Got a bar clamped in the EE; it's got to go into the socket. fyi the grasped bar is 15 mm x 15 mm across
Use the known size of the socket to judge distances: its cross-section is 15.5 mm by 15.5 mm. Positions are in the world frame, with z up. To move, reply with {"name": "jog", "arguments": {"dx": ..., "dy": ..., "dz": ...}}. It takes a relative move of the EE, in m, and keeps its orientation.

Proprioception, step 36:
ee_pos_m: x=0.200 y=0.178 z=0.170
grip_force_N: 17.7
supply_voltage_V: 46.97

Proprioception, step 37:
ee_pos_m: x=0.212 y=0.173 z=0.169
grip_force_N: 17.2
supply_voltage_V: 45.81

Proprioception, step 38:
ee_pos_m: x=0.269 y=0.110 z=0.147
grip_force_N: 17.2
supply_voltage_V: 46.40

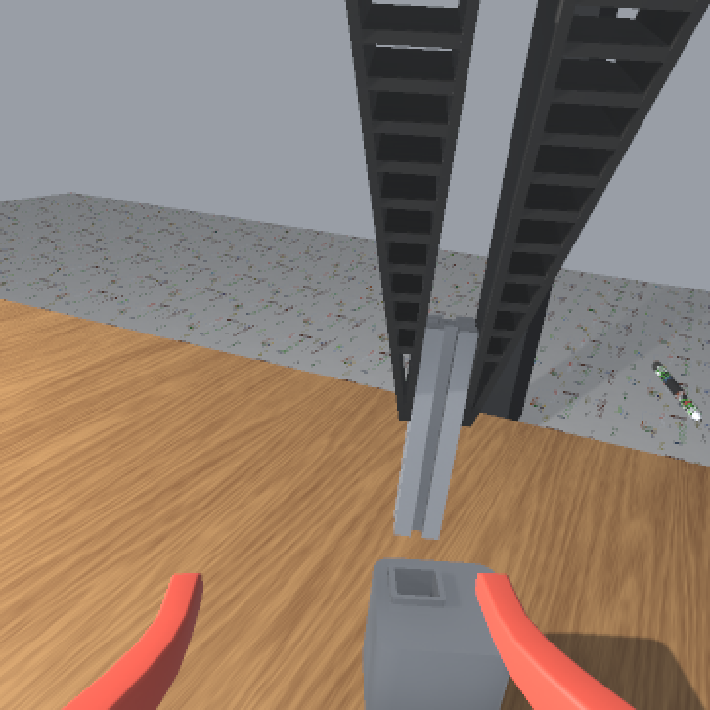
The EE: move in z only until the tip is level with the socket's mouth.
{"name": "jog", "arguments": {"dx": 0.000, "dy": 0.000, "dz": -0.027}}
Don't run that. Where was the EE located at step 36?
x=0.200 y=0.178 z=0.170
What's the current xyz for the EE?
x=0.269 y=0.110 z=0.147
